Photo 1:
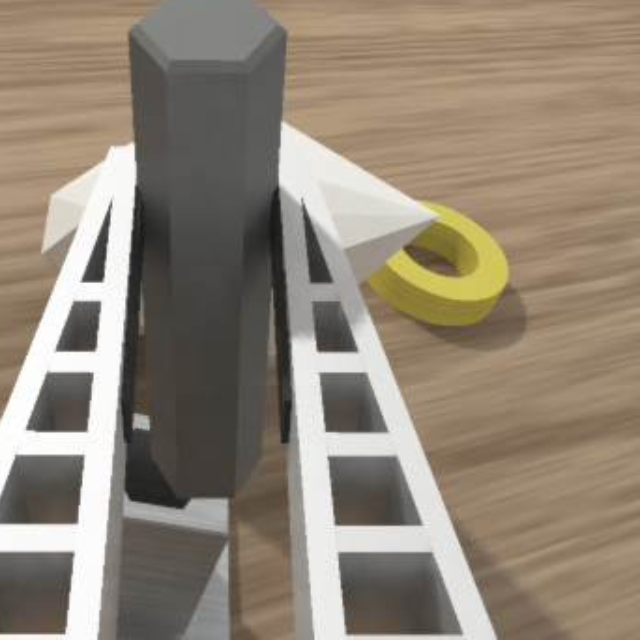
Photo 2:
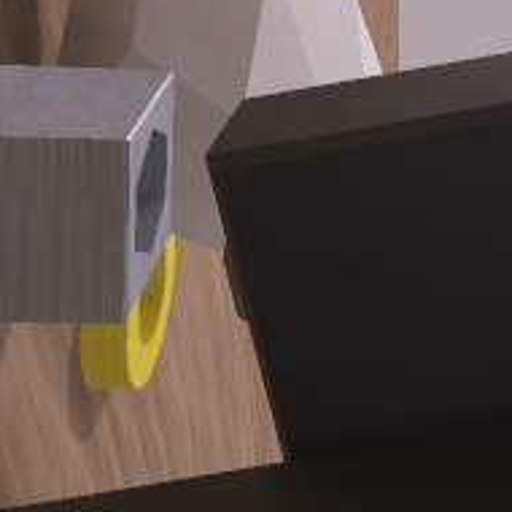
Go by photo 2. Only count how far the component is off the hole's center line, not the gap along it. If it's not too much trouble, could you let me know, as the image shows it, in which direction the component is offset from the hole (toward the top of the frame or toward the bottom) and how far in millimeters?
Toward the bottom of the frame, 8 mm
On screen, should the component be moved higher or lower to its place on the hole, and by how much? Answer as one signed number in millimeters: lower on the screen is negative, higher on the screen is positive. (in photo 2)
+8 mm
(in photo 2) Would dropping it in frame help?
No
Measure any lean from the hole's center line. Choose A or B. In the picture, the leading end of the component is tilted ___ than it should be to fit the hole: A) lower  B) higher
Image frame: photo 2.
A
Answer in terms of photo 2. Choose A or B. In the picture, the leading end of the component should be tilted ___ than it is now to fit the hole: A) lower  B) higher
B
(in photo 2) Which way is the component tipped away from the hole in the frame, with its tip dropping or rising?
dropping
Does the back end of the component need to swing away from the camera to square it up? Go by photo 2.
Yes
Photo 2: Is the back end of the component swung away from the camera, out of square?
No
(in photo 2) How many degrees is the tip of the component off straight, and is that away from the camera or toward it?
11°, away from the camera
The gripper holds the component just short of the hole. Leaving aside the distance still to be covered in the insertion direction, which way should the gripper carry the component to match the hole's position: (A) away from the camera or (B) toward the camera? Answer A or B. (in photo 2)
A
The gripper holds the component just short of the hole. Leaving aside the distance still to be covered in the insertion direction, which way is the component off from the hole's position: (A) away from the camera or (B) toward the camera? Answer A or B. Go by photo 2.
B
